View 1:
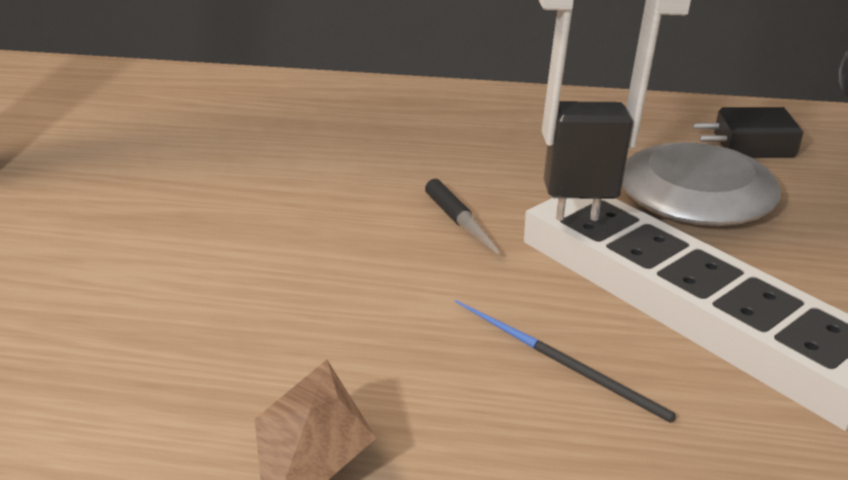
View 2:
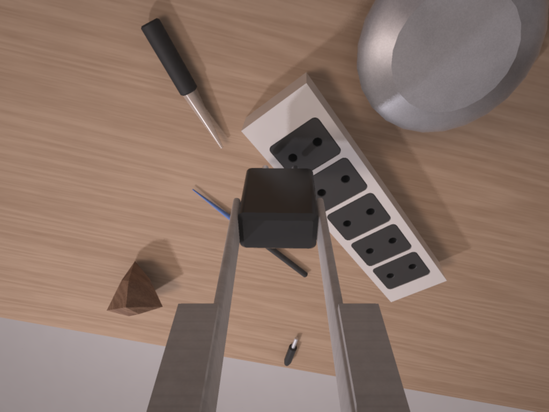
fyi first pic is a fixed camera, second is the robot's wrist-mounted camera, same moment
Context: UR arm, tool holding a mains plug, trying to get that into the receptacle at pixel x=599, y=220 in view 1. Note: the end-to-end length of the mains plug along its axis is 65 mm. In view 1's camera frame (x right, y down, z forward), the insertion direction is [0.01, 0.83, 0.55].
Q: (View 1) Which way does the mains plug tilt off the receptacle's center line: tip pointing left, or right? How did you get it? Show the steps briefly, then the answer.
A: Tip at (576, 219)
50 mm back along its center line: (588, 136)
If it were straight, that would be at (585, 136)
The difference has a component of 3.4 px right
At about 1.97 px/mm, that's 3.4 / 1.97 = 1.7 mm
Its rear end leans asin(1.7 / 50) = 2° that way, so its tip points left
Final answer: Left

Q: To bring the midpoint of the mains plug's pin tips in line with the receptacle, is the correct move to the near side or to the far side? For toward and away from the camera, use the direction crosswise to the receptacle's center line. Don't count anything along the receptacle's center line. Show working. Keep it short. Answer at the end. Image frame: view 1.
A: View 1: tip at (576, 219), receptacle at (599, 220)
View 2: tip at (280, 167), receptacle at (305, 150)
Let g be the gap along the axis, d the offset away from view 1's camera, and s the offset to the right in view 1
s ≈ -12.5 mm
In view 1 it looks -0.8 mm out along the axis: 0.85 g + 0.52 d + 0.01 s = -0.8
In view 2 it looks 10.9 mm out along the axis: 0.46 g - 0.85 d + 0.25 s = 10.9
Solving: g = 7.0 mm, d = -12.7 mm
Final answer: Far side

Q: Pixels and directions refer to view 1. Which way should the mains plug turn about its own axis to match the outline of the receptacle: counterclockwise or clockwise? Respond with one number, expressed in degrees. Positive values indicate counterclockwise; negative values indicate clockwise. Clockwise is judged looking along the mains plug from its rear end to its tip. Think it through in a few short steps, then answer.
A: Across its tip, its midline runs from (555, 219) to (597, 219)
Matched to the receptacle, that would run from (562, 225) to (590, 212)
So it's rolled about 38° clockwise
Final answer: 38

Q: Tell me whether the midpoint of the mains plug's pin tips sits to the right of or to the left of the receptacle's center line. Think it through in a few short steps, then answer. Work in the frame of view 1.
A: Tip at (576, 219), receptacle at (599, 220)
Gap along the axis ≈ 7.0 mm
Pushed straight in, it lands at (575, 229)
Its miss has a component of 22.9 px left
Scale that way ≈ 1.83 px/mm
Offset = 22.9 / 1.83 = 12.5 mm
Final answer: Left
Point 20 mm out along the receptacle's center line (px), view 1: (603, 189)
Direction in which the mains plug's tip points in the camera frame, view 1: [-0.03, 0.84, 0.54]
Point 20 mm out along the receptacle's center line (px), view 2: (304, 166)
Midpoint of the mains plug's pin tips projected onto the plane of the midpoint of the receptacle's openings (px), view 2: (280, 162)
